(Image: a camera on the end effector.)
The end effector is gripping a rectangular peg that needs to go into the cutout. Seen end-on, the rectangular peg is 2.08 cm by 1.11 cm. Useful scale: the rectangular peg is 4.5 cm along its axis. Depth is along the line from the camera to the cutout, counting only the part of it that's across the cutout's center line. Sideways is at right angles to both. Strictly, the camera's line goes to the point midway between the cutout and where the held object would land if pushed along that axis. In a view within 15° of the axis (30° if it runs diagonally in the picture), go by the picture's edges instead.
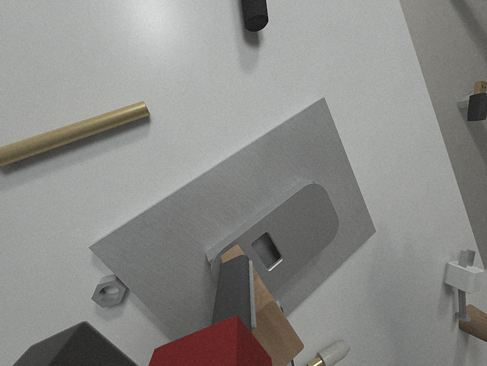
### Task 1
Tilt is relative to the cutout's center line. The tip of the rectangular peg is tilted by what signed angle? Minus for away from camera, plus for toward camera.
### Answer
-6°
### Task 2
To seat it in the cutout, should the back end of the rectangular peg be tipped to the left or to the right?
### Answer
right
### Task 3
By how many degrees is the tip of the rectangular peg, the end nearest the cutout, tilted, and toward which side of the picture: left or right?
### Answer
2° to the right
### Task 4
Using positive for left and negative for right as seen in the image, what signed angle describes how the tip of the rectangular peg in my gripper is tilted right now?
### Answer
-2°
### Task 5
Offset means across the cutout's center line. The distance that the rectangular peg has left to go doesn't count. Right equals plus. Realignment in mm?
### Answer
16.7 mm
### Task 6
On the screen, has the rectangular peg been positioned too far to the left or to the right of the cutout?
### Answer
It has been positioned too far to the left.
